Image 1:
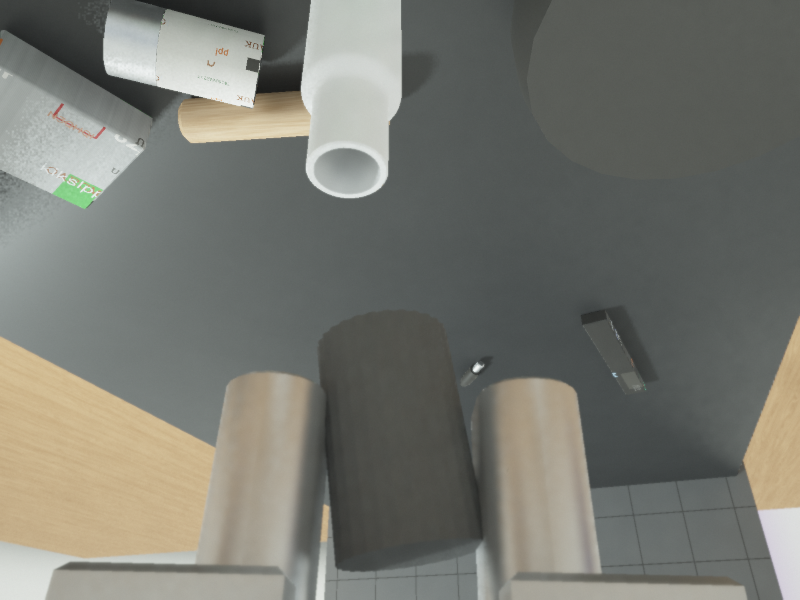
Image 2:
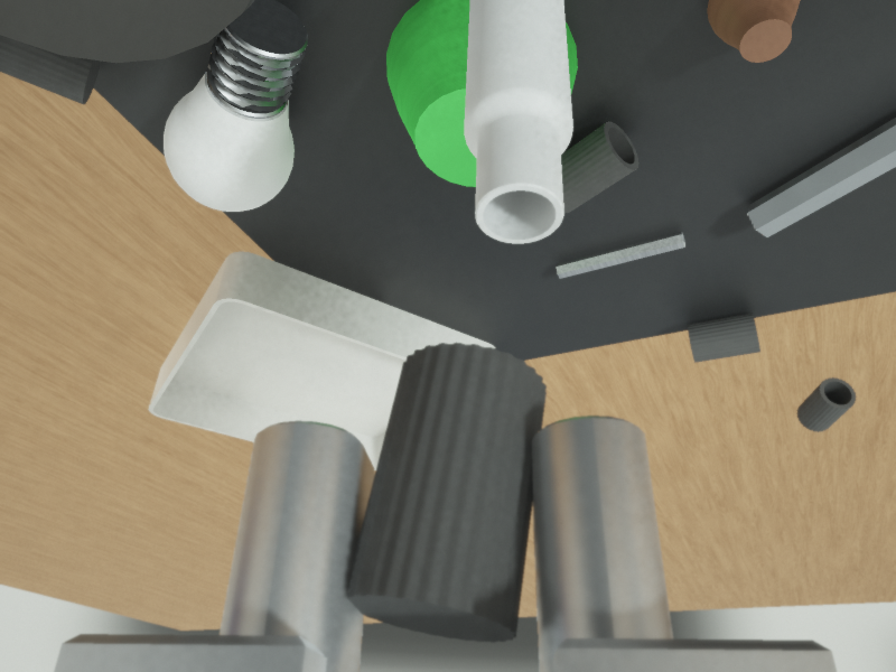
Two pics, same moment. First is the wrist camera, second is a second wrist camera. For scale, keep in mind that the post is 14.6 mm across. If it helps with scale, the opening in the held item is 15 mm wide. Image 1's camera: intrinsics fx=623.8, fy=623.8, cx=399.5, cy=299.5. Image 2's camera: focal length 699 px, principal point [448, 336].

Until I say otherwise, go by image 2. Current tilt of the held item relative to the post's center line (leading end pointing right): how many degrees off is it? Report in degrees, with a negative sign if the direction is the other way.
8
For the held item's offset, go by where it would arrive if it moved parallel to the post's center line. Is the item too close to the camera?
Yes.
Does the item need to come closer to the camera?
No.
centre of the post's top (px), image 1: [347, 172]
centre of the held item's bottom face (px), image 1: [382, 342]
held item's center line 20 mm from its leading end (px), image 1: [400, 470]
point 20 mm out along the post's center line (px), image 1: [341, 265]
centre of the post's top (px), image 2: [519, 216]
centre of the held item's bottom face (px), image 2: [473, 382]
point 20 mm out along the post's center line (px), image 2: [520, 317]
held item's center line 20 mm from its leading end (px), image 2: [446, 524]
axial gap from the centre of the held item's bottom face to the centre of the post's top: 32 mm
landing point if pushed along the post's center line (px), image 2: [478, 205]
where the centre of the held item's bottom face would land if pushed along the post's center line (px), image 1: [384, 183]
